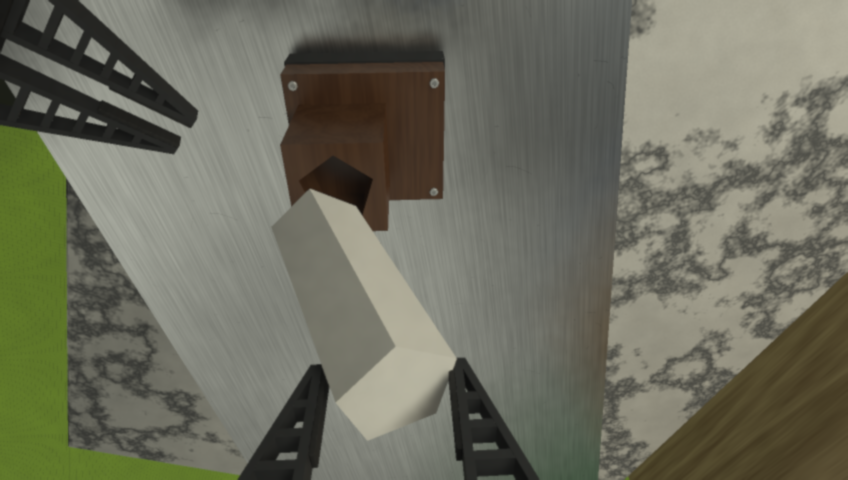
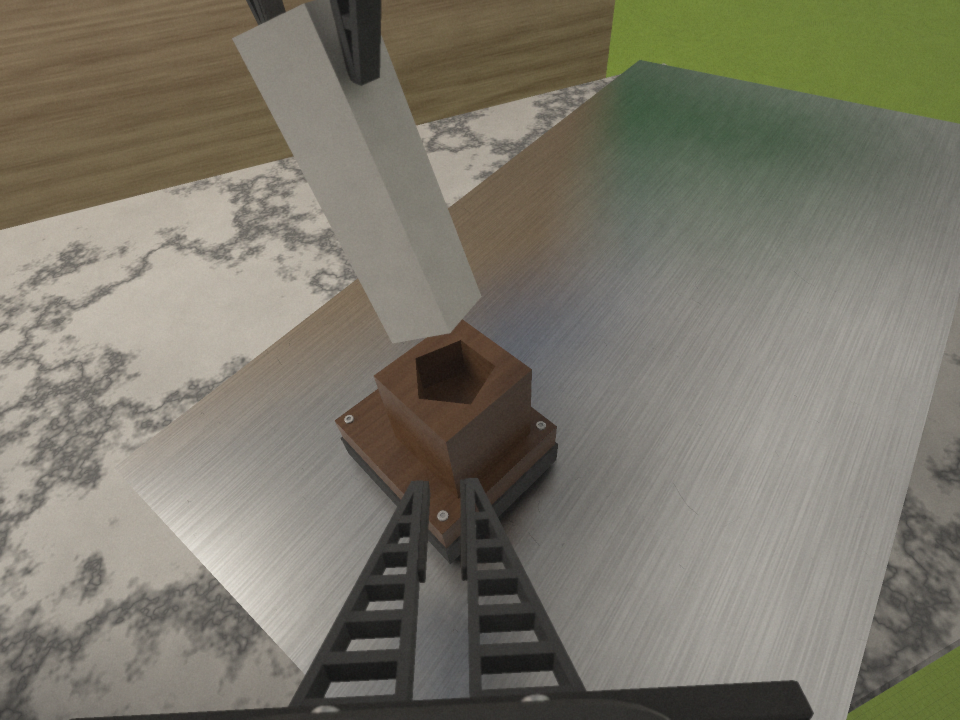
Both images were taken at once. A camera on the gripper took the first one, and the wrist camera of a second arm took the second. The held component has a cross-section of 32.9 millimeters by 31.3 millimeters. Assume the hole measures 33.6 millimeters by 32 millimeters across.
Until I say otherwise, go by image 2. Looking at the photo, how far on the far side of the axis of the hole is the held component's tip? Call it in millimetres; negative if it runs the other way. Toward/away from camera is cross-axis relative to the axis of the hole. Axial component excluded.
-6.1

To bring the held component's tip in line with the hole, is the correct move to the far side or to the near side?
Far side

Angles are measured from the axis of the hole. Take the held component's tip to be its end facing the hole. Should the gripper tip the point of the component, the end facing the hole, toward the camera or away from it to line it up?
Away from it

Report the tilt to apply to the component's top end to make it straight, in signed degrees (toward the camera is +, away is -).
+18°

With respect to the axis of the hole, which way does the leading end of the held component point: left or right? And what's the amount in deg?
13 deg right

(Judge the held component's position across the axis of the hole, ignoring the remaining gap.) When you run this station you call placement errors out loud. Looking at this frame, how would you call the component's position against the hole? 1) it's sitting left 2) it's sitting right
1
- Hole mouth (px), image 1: [337, 190]
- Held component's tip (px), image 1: [316, 228]
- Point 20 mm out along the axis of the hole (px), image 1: [332, 213]
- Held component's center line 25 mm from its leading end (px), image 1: [334, 263]
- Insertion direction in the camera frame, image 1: [-0.04, -0.57, 0.82]
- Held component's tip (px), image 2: [432, 314]
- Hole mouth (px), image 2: [452, 372]
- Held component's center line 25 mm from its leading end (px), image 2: [401, 246]
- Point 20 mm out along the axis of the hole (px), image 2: [446, 339]
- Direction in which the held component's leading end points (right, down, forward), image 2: [0.33, 0.78, 0.54]
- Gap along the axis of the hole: 40.1 mm
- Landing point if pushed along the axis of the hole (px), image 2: [446, 385]
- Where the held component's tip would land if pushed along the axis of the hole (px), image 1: [328, 178]
